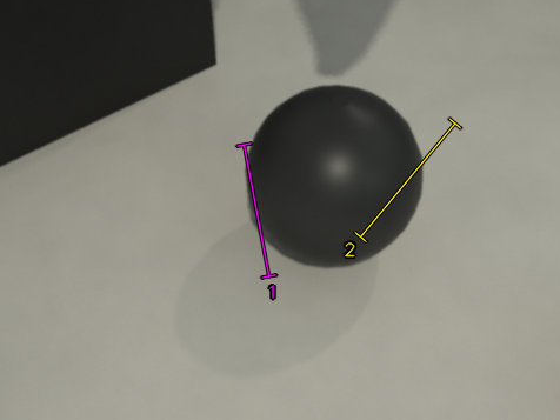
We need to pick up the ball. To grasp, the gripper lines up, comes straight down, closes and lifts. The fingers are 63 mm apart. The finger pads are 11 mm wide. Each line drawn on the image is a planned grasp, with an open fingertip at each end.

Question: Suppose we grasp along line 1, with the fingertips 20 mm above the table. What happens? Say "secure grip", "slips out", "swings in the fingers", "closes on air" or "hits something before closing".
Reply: slips out
